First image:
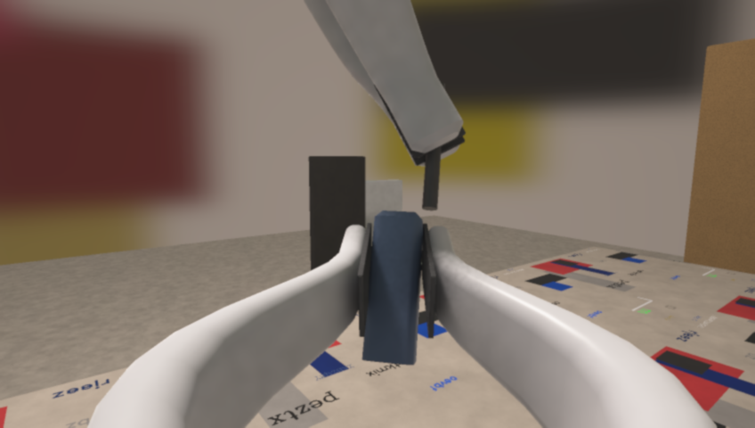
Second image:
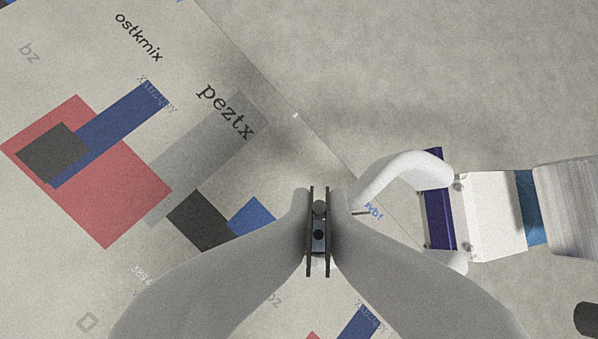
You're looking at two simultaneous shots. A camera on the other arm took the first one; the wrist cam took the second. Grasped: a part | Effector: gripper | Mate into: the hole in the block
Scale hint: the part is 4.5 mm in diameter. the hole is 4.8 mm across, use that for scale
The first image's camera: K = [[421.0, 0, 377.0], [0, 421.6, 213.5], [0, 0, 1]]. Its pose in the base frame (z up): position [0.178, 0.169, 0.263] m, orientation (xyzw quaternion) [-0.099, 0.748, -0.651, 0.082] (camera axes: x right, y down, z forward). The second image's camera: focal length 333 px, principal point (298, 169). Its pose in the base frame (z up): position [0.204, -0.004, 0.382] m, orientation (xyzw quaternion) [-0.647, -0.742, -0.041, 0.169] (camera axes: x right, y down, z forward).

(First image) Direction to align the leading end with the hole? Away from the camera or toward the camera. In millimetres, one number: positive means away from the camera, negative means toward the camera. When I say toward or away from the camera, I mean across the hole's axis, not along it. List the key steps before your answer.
Leading end at (429, 208), hole at (401, 215)
Gap along the axis ≈ 2.2 mm
Pushed straight in, it lands at (429, 216)
Its miss has a component of 0.9 px toward the camera
Scale that way ≈ 0.88 px/mm
Offset = 0.9 / 0.88 = 1.0 mm
Answer: 1.0
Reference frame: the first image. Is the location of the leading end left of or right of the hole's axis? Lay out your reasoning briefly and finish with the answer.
Leading end at (429, 208), hole at (401, 215)
Gap along the axis ≈ 2.2 mm
Pushed straight in, it lands at (429, 216)
Its miss has a component of 28.1 px right
Scale that way ≈ 3.45 px/mm
Offset = 28.1 / 3.45 = 8.1 mm
Answer: right
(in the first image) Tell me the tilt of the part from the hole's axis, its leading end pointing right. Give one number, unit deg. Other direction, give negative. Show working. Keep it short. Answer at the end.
Leading end at (429, 208)
10 mm back along its center line: (431, 175)
If it were straight, that would be at (431, 176)
The difference has a component of 0.4 px right
At about 3.4 px/mm, that's 0.4 / 3.4 = 0.1 mm
Its tail end leans asin(0.1 / 10) = 1° that way, so its leading end points left
Answer: -1
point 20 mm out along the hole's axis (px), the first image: (405, 152)
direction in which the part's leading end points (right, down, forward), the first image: [-0.09, 0.97, -0.22]
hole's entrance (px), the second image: (318, 234)
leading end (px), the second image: (319, 215)
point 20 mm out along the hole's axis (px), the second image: (316, 234)
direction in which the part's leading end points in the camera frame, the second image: [0.06, 0.20, 0.98]
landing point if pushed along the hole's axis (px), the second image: (319, 215)
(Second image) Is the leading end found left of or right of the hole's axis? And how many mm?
0.5 mm right
